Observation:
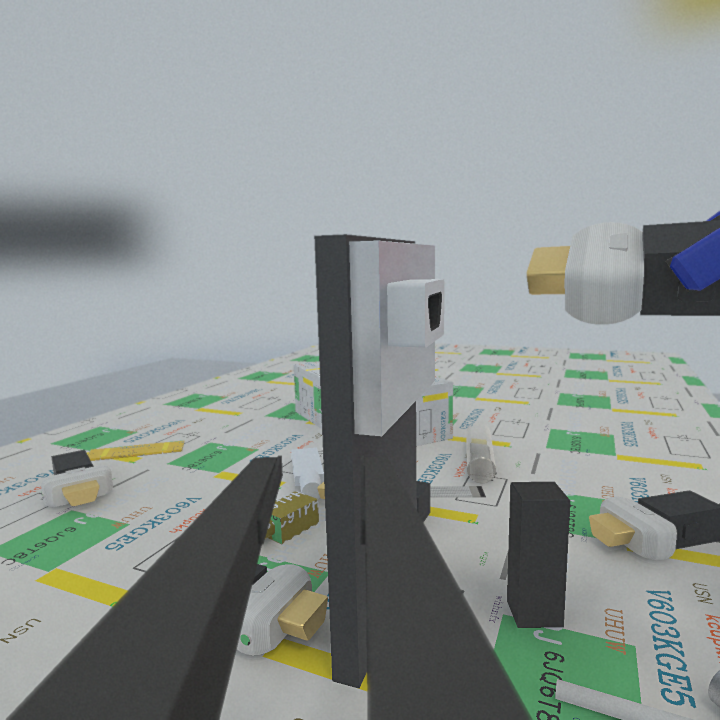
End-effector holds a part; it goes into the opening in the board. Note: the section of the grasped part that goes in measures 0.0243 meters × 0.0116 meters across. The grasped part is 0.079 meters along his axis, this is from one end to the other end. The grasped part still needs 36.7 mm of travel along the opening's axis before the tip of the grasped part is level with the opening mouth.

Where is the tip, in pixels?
(531, 273)
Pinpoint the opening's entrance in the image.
(435, 311)
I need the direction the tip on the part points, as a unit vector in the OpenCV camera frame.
[-0.90, -0.04, 0.43]
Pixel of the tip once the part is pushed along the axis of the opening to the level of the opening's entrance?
(437, 274)
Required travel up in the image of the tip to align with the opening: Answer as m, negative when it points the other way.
-0.015
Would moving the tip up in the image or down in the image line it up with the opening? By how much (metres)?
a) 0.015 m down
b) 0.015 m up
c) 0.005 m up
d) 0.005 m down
a
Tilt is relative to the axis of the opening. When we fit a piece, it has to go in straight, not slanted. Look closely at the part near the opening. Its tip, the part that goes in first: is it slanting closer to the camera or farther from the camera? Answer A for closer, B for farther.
B
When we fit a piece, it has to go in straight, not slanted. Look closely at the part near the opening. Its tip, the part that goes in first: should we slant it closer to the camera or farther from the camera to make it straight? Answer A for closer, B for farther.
A
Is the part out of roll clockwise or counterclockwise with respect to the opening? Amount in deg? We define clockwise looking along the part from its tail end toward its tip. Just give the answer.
counterclockwise, 23 degrees
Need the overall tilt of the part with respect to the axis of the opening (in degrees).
6 degrees
